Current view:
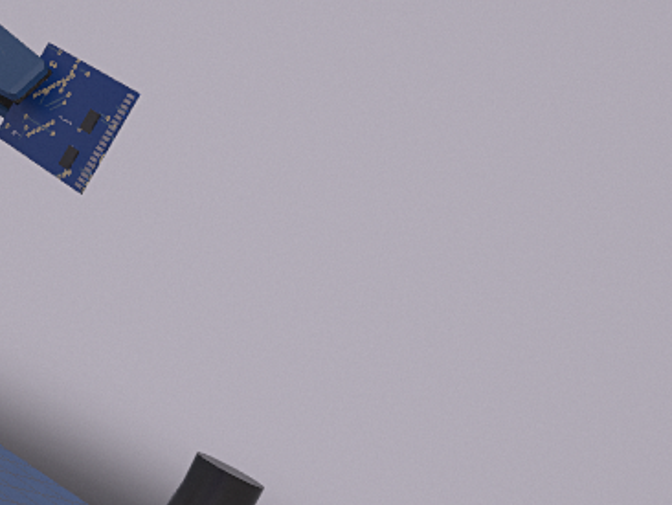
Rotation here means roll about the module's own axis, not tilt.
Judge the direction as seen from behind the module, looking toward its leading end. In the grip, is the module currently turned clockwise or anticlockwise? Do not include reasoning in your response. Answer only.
Clockwise
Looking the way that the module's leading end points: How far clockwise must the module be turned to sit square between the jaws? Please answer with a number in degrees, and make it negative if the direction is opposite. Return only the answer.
-22
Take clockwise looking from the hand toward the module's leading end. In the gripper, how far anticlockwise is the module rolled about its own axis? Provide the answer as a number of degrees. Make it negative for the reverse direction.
-22
